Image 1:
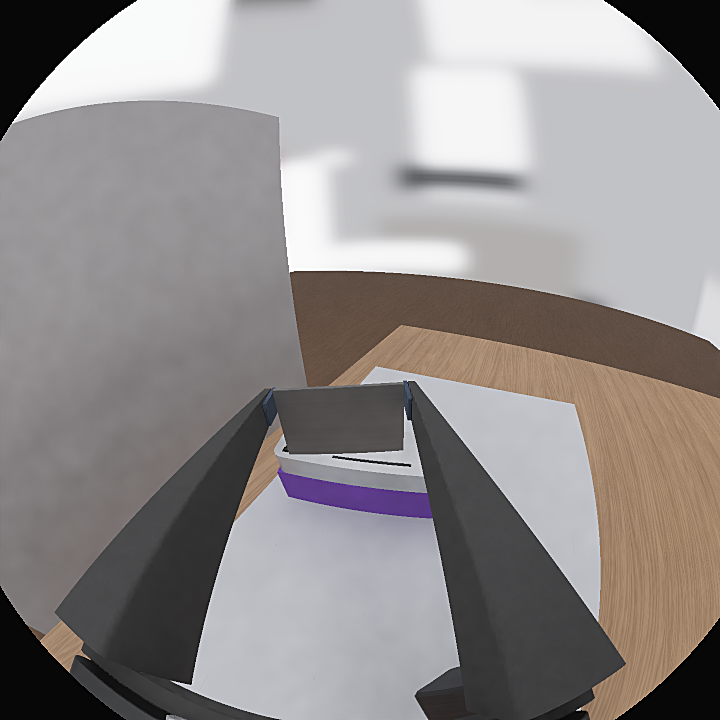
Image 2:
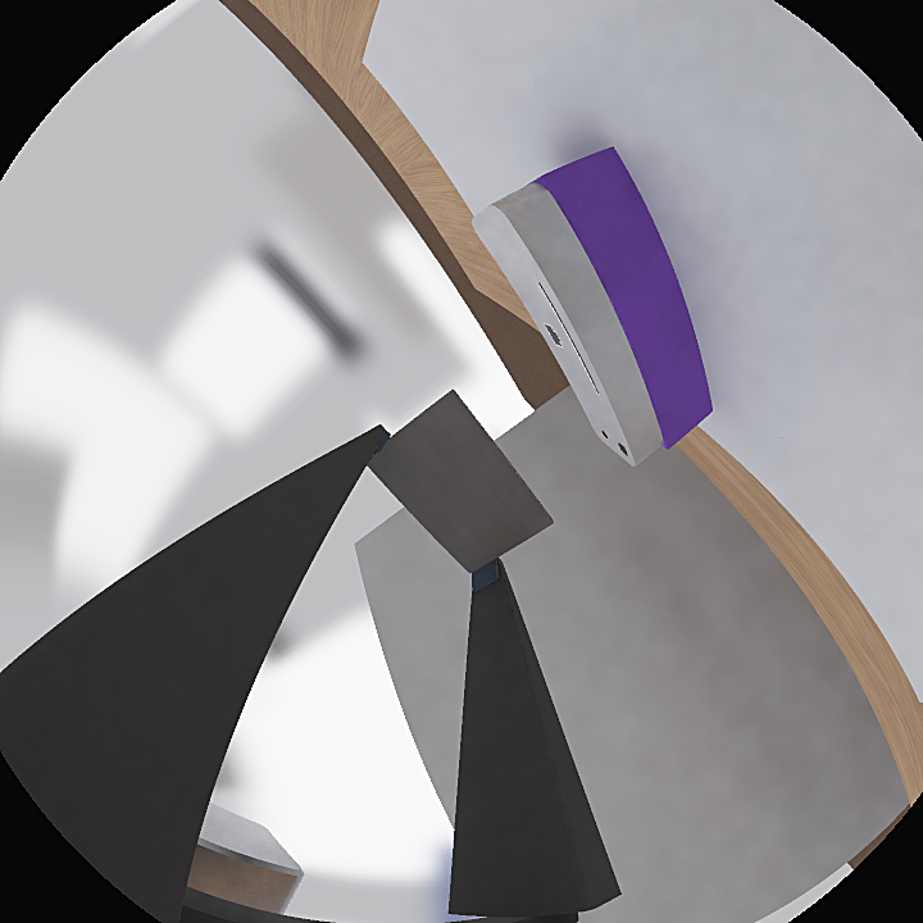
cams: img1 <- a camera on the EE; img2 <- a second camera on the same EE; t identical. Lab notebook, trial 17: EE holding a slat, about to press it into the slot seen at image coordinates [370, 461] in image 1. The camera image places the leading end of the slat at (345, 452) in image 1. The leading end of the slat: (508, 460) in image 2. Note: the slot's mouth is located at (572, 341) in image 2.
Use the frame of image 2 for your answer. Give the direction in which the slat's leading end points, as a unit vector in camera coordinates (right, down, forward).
[0.80, -0.56, -0.22]
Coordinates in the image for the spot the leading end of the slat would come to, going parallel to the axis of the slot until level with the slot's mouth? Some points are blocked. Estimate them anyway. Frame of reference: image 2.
(629, 371)
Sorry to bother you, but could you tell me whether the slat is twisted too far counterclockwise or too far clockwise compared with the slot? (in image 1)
Counterclockwise
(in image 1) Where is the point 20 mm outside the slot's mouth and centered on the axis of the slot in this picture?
(369, 443)
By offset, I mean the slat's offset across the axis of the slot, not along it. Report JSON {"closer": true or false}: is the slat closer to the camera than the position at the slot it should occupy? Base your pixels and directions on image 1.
{"closer": true}
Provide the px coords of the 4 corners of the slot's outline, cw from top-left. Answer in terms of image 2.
(537, 283), (540, 283), (599, 394), (596, 393)
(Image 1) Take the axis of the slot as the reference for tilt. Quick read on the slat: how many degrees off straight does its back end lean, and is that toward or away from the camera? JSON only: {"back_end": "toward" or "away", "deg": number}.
{"back_end": "away", "deg": 6}
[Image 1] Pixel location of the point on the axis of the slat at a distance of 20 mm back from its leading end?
(340, 421)
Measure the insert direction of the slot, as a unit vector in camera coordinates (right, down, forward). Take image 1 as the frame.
[0.04, 0.88, 0.48]
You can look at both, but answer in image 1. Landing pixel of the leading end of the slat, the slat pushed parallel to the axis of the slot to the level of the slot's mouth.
(353, 504)
